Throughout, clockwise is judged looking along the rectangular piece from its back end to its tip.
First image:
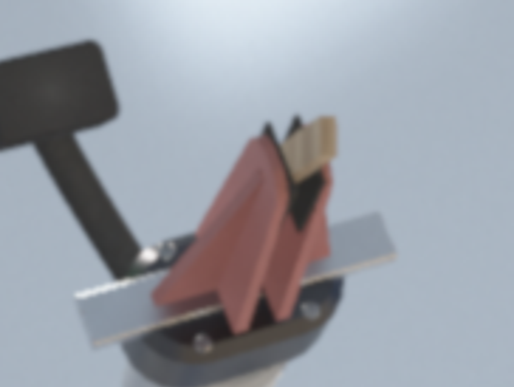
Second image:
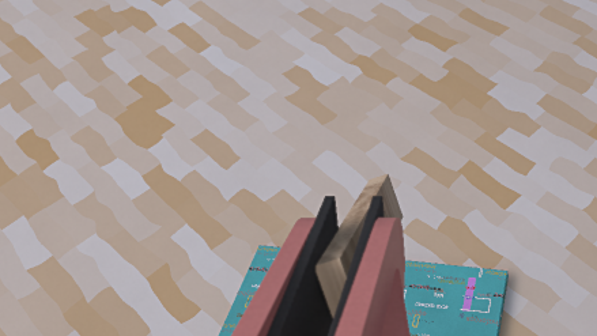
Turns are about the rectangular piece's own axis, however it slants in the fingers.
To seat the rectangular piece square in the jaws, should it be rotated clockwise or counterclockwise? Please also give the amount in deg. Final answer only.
clockwise, 18°
